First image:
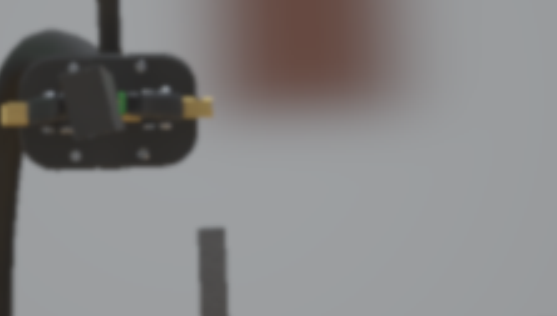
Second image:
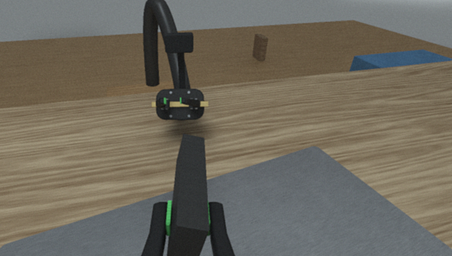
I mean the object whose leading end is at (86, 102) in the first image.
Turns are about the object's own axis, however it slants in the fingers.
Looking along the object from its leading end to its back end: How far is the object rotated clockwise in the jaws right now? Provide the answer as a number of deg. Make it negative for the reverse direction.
-12
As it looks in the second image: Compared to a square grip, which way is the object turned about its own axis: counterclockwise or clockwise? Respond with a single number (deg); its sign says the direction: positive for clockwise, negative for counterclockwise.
12
